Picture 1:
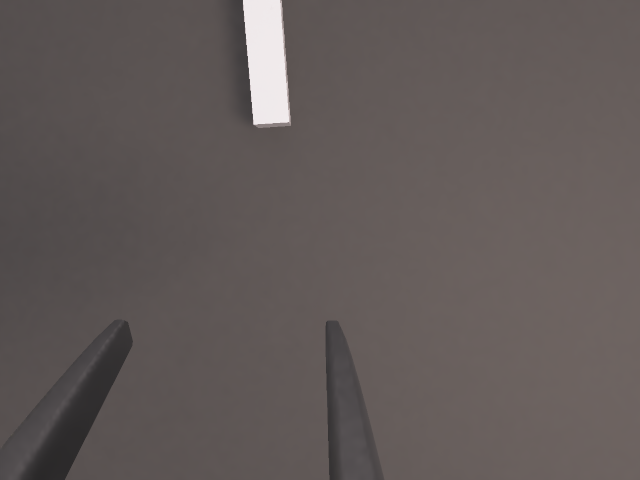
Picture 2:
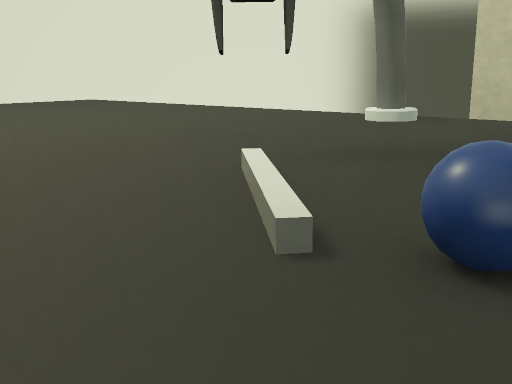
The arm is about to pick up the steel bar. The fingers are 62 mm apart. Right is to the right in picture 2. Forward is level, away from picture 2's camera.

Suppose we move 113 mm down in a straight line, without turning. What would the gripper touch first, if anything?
The table
